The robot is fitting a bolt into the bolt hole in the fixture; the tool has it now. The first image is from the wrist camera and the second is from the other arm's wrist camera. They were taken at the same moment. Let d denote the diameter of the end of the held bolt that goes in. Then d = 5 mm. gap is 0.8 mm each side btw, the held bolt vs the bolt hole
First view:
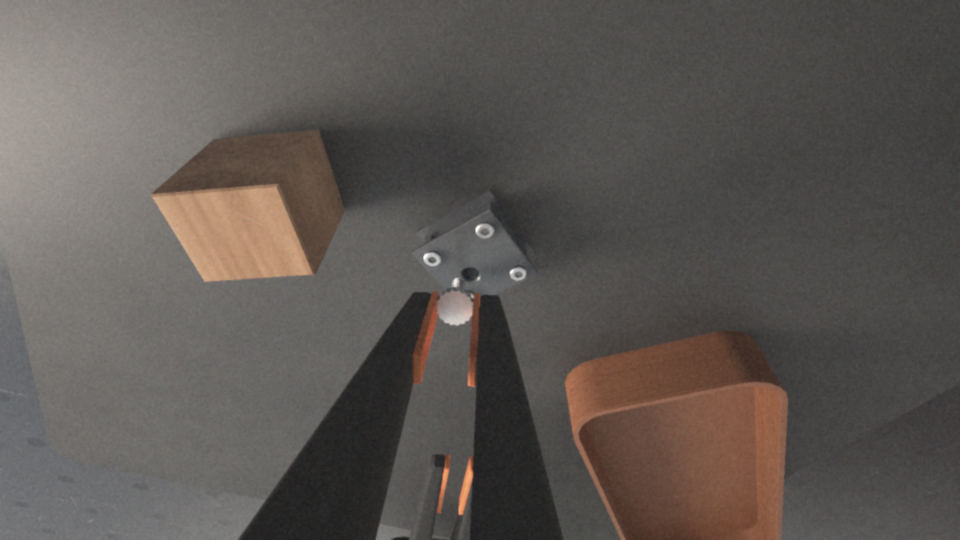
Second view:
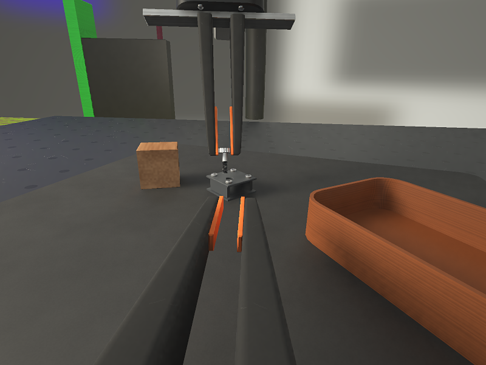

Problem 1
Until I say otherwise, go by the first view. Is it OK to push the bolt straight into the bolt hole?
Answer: No. Swing the bolt's tail end 20 deg further from the camera, pivoting on its tip. Shift the bolt 4.0 mm to the right. Then slide it straight in.
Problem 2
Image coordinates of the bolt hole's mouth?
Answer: (470, 275)
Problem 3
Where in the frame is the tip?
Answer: (459, 283)
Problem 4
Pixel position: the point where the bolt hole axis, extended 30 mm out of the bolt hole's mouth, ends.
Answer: (467, 334)
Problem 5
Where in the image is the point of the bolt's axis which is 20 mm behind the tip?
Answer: (455, 305)
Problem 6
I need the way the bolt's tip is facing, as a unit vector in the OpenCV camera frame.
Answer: [0.02, -0.32, 0.95]
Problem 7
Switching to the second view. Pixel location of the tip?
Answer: (225, 173)
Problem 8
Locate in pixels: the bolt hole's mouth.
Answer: (229, 178)
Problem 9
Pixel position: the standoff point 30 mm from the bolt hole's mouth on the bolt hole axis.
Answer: (229, 146)
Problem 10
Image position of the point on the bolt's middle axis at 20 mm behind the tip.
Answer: (224, 151)
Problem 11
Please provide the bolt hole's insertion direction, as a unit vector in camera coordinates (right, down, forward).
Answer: [-0.02, 0.93, 0.36]
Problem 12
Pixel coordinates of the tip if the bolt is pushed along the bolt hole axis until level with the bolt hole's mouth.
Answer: (225, 178)
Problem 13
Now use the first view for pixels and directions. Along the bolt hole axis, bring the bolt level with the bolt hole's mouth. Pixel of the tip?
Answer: (459, 274)
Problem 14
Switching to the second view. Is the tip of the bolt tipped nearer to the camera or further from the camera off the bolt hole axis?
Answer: Nearer
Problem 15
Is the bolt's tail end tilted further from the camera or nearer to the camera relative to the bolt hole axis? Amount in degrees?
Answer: Further, 20 deg
